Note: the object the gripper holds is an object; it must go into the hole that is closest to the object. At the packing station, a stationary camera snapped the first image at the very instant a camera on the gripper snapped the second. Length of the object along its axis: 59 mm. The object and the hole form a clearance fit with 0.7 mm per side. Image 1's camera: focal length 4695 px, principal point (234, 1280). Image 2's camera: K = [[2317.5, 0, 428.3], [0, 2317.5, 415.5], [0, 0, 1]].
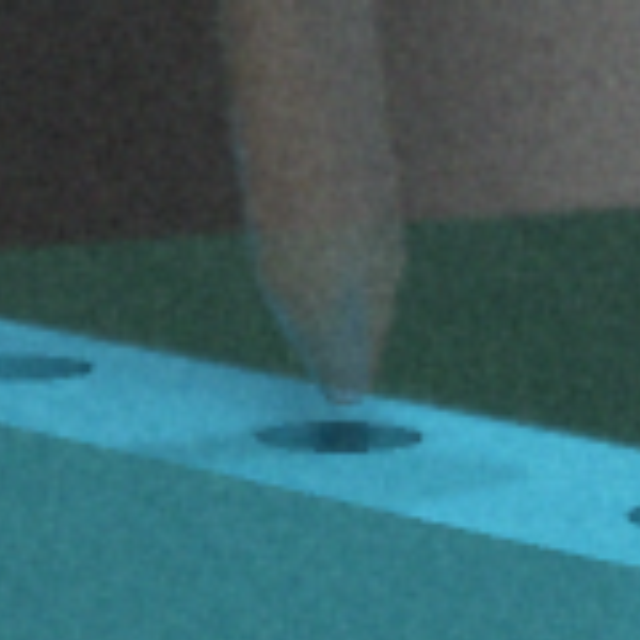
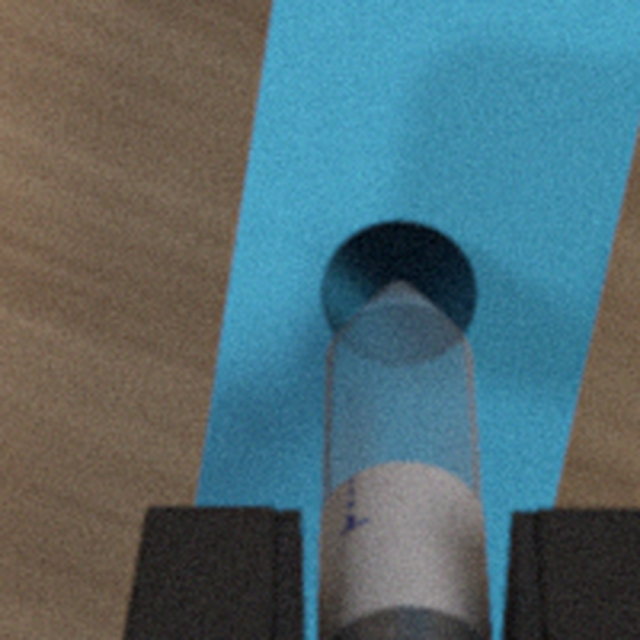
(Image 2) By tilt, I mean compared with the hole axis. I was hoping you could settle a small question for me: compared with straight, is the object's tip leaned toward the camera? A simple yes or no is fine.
Yes

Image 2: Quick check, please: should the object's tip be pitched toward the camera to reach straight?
No

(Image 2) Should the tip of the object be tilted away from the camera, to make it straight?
Yes

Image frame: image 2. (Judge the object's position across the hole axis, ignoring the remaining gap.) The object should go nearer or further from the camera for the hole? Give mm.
Further, 1 mm.

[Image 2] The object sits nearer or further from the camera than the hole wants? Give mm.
Nearer, 1 mm.

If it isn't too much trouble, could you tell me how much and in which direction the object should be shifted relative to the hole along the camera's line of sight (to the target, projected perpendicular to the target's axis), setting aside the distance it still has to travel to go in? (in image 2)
1 mm away from the camera
